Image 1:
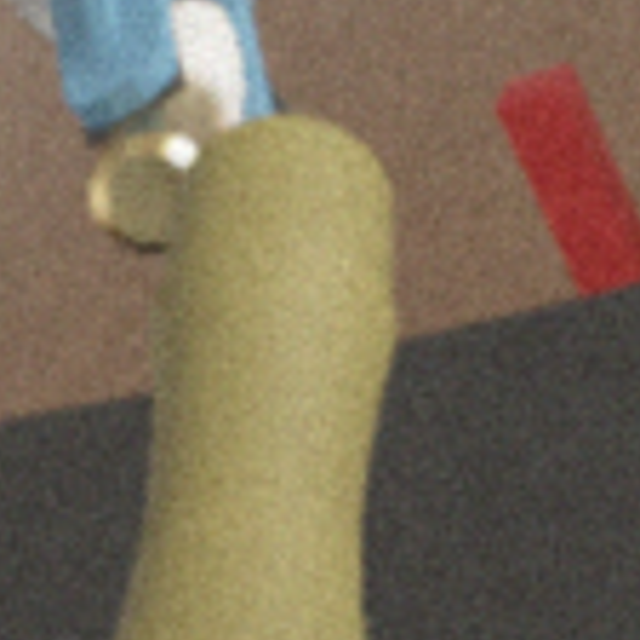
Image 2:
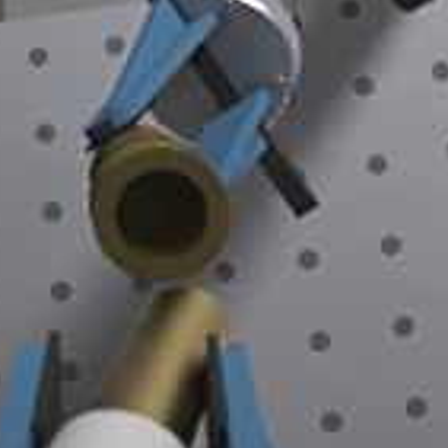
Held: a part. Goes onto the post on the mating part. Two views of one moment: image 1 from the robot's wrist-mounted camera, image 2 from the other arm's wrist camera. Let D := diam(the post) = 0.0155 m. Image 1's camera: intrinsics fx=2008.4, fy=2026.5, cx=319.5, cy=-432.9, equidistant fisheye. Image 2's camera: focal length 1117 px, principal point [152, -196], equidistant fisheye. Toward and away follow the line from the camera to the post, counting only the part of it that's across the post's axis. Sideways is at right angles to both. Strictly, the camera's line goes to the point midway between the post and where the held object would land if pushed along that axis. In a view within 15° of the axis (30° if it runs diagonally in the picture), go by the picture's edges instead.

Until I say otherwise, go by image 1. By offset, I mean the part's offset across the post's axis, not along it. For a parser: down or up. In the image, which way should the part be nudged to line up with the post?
down
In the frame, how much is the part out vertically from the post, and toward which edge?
2 mm, toward the top edge
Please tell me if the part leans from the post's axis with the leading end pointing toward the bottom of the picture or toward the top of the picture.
up
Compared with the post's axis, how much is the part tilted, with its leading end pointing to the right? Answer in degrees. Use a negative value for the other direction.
3.3
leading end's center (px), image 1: [284, 205]
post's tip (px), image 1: [152, 198]
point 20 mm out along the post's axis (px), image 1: [142, 236]
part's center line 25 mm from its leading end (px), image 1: [271, 334]
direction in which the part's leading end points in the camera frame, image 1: [0.04, -0.27, 0.96]
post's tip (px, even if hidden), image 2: [187, 321]
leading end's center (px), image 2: [161, 214]
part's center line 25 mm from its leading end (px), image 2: [154, 200]
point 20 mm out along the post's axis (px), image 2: [207, 276]
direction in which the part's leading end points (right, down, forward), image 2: [0.05, -0.25, -0.97]
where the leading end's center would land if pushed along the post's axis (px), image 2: [145, 241]
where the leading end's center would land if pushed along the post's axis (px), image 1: [283, 181]
